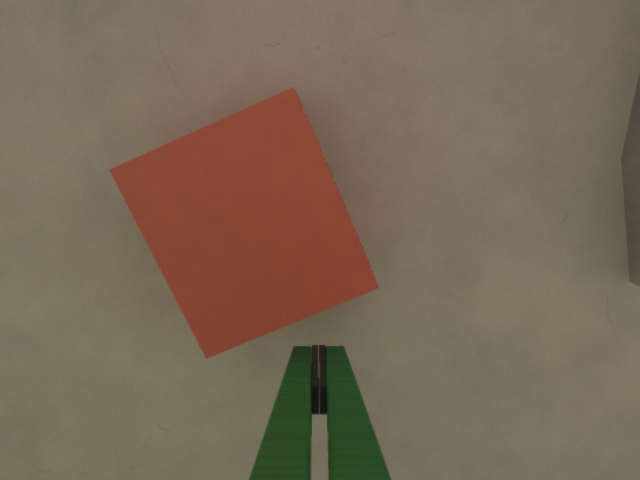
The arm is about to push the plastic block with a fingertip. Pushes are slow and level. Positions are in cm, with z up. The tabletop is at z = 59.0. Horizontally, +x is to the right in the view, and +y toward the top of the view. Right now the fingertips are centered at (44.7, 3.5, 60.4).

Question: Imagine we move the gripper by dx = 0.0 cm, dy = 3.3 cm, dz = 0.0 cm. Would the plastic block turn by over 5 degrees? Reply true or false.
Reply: true

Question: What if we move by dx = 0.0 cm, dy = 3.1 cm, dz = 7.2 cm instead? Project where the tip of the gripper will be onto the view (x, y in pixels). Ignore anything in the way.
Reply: (320, 374)

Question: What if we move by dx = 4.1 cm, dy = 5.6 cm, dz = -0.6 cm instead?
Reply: (451, 181)
